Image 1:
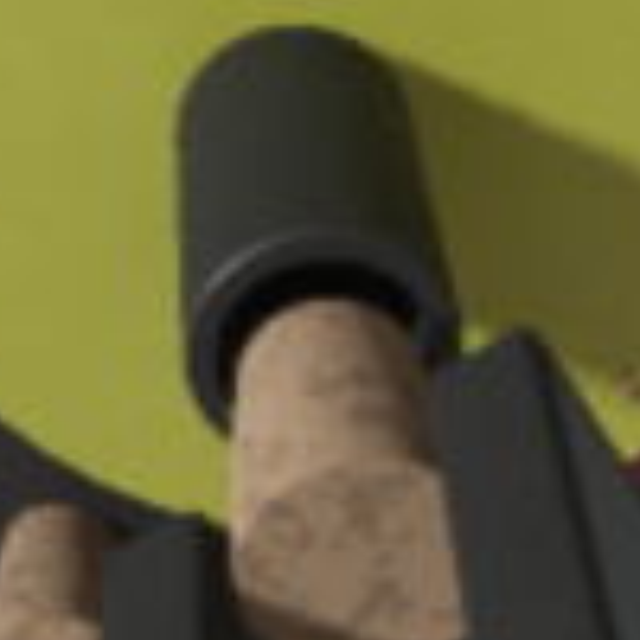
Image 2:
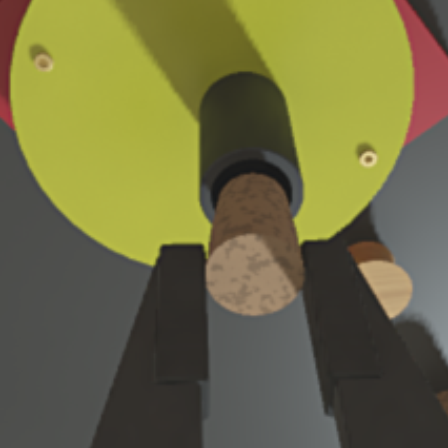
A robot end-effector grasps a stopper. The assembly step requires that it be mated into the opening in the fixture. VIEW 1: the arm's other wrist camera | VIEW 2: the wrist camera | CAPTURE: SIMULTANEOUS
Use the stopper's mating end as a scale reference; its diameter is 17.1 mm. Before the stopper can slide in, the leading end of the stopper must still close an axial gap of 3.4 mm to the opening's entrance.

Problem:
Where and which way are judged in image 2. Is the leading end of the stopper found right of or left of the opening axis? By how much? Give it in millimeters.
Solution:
0.0 mm
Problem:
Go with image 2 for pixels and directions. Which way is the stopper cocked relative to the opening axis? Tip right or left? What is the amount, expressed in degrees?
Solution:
2 degrees right
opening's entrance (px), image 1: [324, 356]
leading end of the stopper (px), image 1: [327, 379]
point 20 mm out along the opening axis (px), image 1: [344, 499]
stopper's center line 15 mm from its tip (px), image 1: [349, 484]
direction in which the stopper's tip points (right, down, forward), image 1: [-0.06, -0.55, 0.83]
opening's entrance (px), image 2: [251, 195]
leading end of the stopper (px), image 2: [252, 203]
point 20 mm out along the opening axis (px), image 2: [256, 248]
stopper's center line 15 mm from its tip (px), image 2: [253, 243]
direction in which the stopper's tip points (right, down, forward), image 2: [0.04, -0.57, 0.82]
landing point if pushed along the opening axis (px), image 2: [251, 195]
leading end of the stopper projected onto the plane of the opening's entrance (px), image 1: [324, 356]
